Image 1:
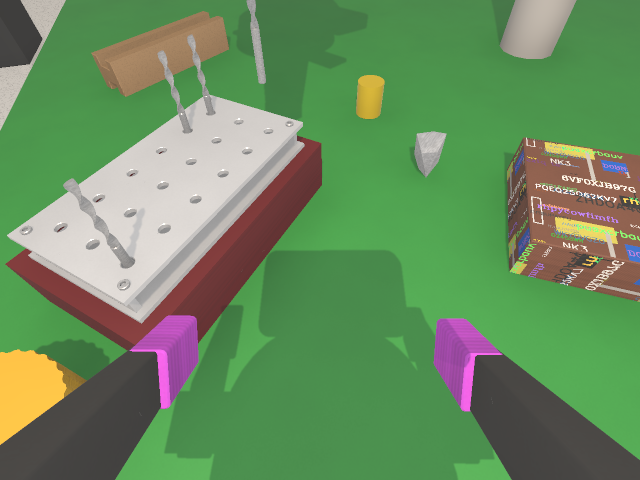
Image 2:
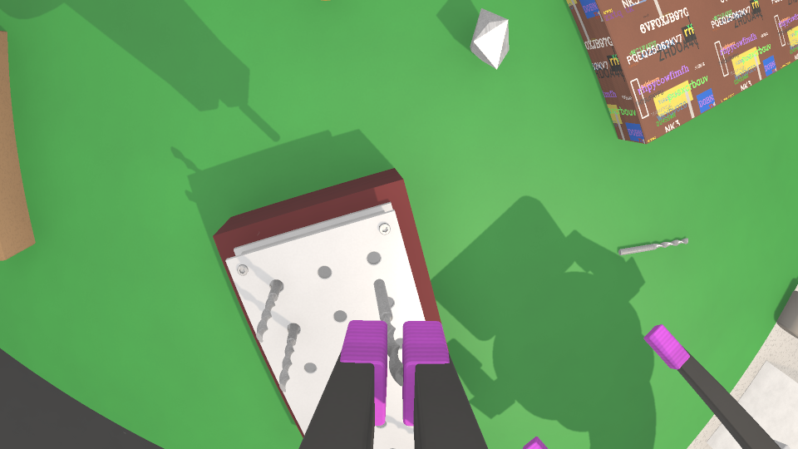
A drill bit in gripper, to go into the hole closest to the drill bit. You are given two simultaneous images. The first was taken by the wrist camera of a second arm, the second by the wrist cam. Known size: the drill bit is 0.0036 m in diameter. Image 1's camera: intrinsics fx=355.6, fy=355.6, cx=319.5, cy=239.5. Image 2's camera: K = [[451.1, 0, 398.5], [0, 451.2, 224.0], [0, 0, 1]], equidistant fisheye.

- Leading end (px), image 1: x=262, y=82
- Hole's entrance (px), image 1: x=268, y=130
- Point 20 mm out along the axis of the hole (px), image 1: x=263, y=96
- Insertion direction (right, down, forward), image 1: [0.01, 0.63, 0.77]
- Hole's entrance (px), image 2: x=373, y=258
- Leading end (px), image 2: x=379, y=283
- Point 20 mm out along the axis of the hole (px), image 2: x=377, y=277
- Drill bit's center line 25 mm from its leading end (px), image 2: x=386, y=318
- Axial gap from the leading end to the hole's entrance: 26.8 mm
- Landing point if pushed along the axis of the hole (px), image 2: x=373, y=257
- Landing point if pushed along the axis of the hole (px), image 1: x=269, y=130

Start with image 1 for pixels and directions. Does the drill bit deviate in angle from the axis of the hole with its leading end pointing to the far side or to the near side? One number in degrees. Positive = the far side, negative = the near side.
0

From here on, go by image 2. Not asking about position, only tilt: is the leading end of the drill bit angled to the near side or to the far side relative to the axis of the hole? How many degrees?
0°
